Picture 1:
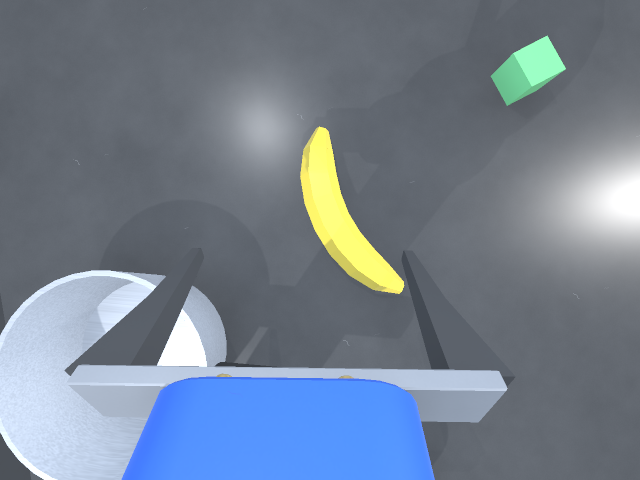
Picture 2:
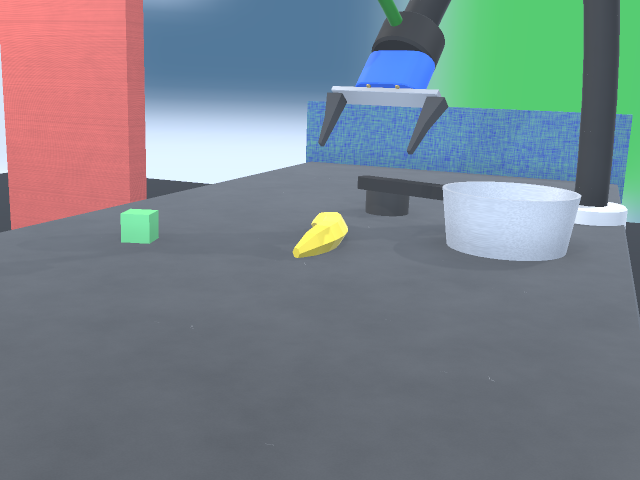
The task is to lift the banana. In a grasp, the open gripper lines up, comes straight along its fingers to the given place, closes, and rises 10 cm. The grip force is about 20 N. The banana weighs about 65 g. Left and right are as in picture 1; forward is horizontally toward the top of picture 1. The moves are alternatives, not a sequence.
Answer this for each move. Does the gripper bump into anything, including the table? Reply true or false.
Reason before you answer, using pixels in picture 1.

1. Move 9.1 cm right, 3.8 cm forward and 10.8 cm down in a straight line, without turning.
Path of the gripper's tip: (302, 253) to (415, 207)
Height above the table: 9.7 cm to -1.1 cm
After 9.6 cm, a finger hits the banana at (321, 221).
Answer: true

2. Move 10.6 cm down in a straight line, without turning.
Path of the gripper's tip: (302, 253) to (310, 251)
Height above the table: 9.7 cm to -0.9 cm
After 7.4 cm, a finger hits the banana at (375, 260).
Answer: true
